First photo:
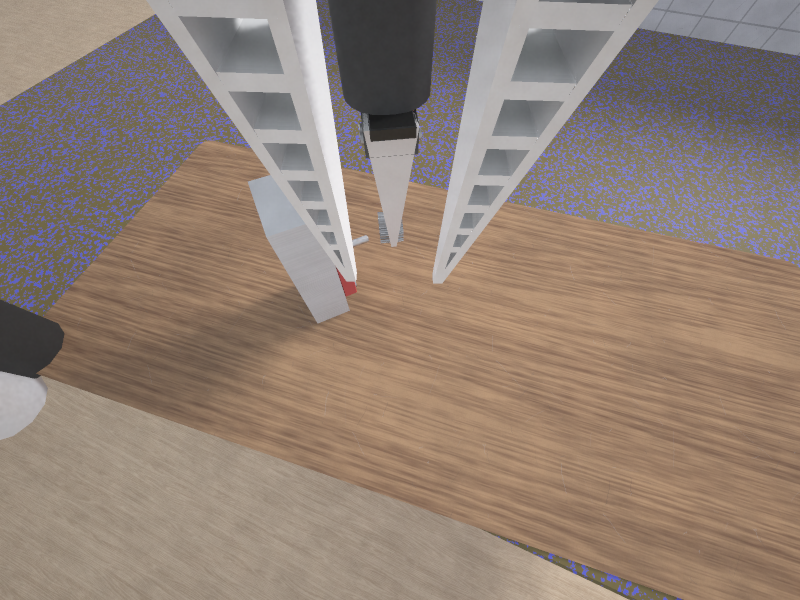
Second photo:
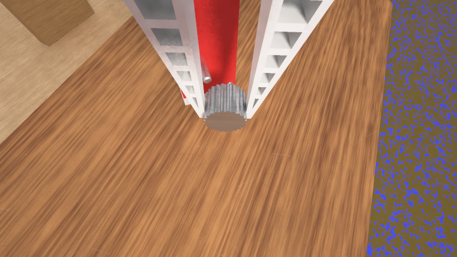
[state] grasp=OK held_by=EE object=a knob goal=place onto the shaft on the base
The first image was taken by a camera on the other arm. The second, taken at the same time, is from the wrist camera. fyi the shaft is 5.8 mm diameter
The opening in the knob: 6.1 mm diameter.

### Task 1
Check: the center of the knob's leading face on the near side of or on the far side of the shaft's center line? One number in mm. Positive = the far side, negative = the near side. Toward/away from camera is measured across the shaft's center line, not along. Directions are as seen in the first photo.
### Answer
+7.3
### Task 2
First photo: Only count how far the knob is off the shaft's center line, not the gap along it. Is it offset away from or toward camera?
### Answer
Away
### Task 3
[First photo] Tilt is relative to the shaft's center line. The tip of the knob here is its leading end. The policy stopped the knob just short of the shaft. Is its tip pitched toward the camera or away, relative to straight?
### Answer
Its tip is pitched away from the camera.
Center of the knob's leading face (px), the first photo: (379, 228)
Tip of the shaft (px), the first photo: (368, 238)
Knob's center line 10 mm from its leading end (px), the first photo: (391, 226)
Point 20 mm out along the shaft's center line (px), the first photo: (390, 230)
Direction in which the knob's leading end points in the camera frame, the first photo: [-0.99, 0.11, -0.05]
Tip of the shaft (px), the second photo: (207, 81)
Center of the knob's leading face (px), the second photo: (225, 96)
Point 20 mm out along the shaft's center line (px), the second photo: (216, 106)
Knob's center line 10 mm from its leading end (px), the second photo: (225, 109)
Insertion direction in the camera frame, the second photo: [-0.31, -0.85, 0.42]
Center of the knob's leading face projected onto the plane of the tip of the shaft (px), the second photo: (219, 81)
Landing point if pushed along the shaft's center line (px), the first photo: (364, 233)
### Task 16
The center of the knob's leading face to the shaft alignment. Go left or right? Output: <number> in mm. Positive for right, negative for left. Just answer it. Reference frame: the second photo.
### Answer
-7.6
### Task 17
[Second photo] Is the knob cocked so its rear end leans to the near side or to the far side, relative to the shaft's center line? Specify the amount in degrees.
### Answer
3.9° to the near side
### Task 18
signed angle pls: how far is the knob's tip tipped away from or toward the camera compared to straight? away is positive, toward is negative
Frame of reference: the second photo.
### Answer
+3.9°
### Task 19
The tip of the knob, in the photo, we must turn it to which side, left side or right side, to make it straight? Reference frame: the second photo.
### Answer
left
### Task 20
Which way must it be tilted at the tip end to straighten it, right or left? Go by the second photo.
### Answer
left
